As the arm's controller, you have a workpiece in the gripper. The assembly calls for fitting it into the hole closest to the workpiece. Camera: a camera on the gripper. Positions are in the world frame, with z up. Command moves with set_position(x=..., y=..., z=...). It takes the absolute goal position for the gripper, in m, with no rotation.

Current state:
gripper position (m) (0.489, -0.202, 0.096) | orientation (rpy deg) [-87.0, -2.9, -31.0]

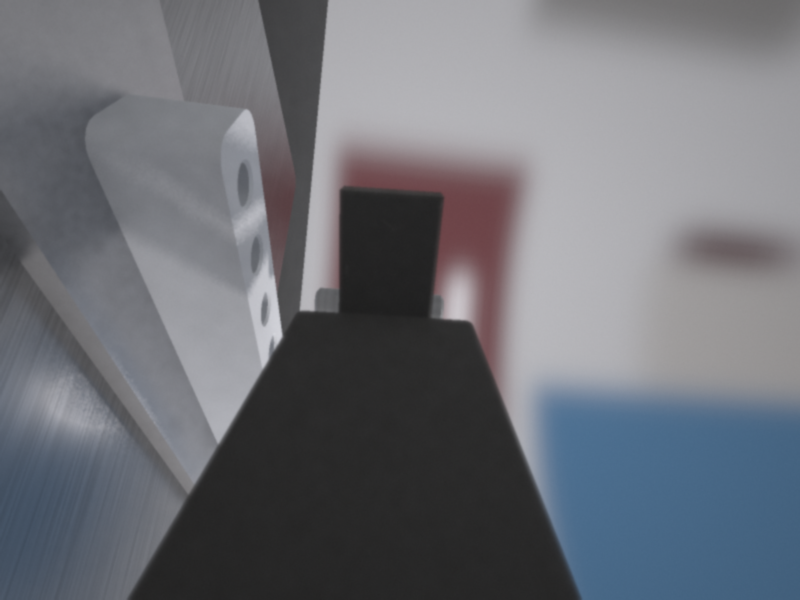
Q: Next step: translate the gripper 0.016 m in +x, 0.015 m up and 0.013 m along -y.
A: set_position(x=0.505, y=-0.215, z=0.111)
